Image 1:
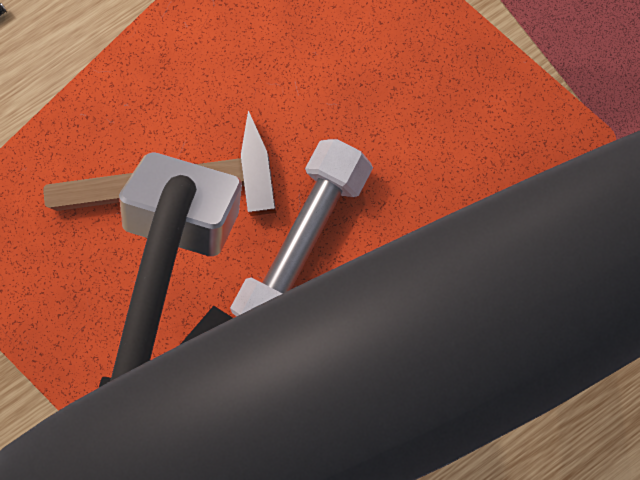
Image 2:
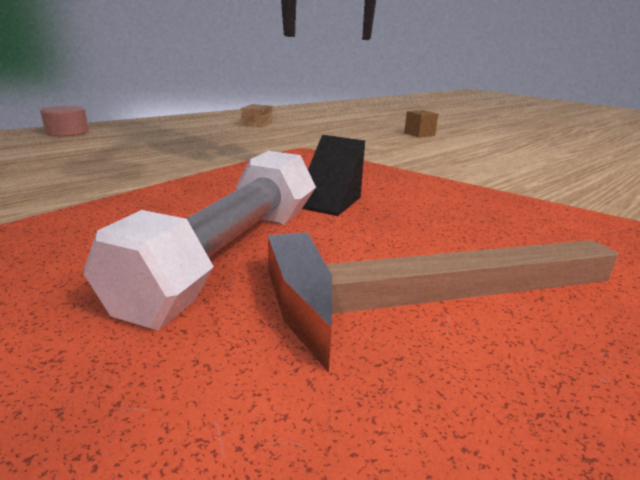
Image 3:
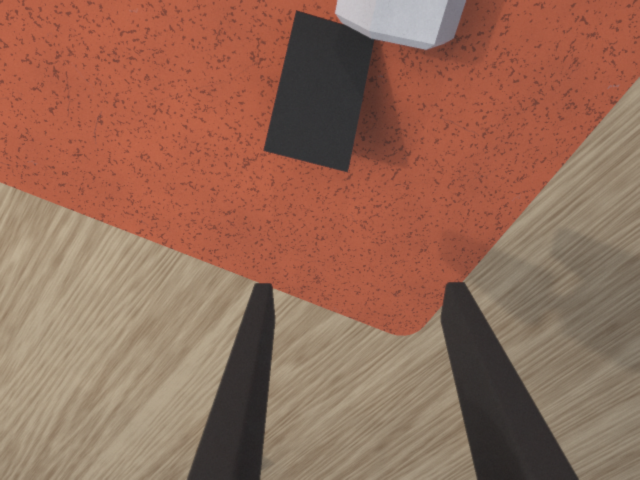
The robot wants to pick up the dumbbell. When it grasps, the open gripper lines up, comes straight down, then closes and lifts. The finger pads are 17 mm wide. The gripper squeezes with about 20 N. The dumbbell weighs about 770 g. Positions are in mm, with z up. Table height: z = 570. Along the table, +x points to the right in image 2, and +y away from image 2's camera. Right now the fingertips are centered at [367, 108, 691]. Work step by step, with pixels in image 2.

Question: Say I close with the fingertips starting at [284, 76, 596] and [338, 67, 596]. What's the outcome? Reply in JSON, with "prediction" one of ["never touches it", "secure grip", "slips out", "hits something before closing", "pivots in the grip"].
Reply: Open fingertips: [219, 163] and [286, 168]
Their height above the table: 26 mm
Way in: clear.
Between the pads: nothing. They close 5 mm to the side of it.
Answer: {"prediction": "never touches it"}
